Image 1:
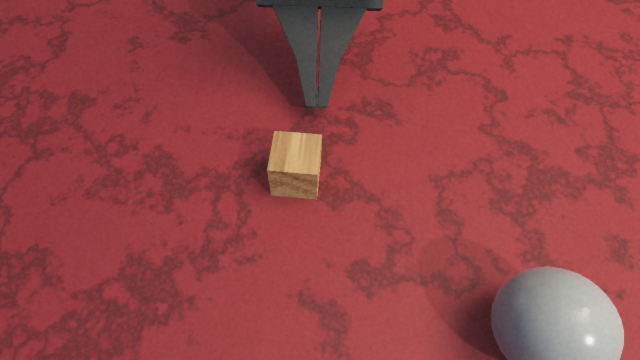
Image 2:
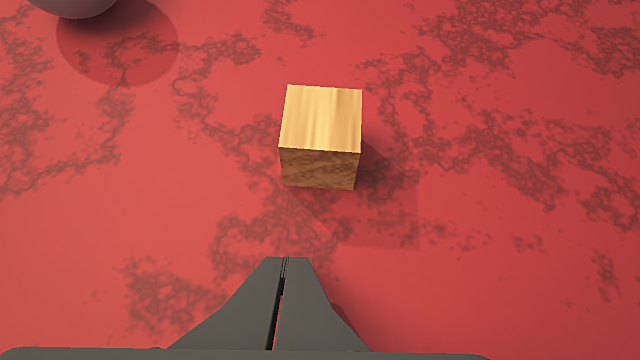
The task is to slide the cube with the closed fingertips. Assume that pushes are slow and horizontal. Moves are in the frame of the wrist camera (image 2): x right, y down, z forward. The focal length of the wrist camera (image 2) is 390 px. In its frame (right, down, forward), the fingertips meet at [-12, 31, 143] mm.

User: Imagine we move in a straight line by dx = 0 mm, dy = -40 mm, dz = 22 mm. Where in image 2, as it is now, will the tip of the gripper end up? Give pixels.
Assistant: [290, 158]

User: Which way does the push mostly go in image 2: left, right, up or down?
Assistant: up

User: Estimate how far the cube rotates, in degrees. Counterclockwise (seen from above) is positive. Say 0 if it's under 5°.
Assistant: -11
